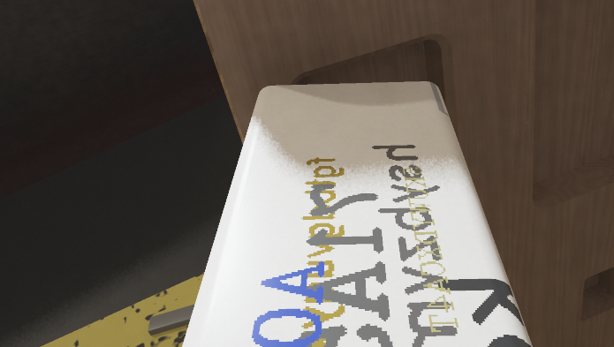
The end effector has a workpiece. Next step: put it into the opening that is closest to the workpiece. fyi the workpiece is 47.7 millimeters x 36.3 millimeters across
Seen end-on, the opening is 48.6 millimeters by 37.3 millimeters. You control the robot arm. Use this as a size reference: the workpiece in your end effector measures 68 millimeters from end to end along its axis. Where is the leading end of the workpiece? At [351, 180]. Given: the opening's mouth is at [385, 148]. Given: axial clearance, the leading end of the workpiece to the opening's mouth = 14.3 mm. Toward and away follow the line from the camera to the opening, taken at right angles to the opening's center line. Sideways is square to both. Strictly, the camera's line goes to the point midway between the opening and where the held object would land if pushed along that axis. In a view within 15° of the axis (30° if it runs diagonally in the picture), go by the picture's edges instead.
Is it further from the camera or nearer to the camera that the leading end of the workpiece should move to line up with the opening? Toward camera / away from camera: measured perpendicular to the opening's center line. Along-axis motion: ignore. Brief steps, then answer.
Leading end at [351, 180], opening at [385, 148]
Gap along the axis ≈ 14.3 mm
Pushed straight in, it lands at [332, 150]
Its miss has a component of 28.2 px nearer to the camera
Scale that way ≈ 3.28 px/mm
Offset = 28.2 / 3.28 = 8.6 mm
=> further
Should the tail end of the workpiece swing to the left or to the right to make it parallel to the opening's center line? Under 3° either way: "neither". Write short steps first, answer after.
Leading end at [351, 180]
30 mm back along its center line: [353, 286]
If it were straight, that would be at [406, 272]
The difference has a component of 50.7 px to the left
At about 5.82 px/mm, that's 50.7 / 5.82 = 8.7 mm
Its tail end leans asin(8.7 / 30) = 17° that way, so its leading end points to the right
=> right
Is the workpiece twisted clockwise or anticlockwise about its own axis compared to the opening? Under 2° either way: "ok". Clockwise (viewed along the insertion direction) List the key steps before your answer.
Across its leading end, its midline runs from [269, 182] to [433, 178]
Matched to the opening, that would run from [271, 192] to [433, 168]
So it's rolled about 9° clockwise
=> clockwise
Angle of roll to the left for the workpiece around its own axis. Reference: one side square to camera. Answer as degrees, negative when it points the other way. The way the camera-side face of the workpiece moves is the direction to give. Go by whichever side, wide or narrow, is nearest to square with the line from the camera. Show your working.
Across its leading end, its midline runs from [269, 182] to [433, 178]
Square to the camera, that would run from [269, 182] to [433, 178]
So it's rolled about 0°
=> 0
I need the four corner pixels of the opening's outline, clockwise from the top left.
[292, 84], [443, 38], [457, 198], [334, 243]
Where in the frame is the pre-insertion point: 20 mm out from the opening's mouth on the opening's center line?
[418, 190]
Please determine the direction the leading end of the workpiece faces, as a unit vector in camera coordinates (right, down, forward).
[0.00, -0.54, 0.84]
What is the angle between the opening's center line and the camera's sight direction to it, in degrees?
37
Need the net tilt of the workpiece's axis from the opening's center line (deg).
18
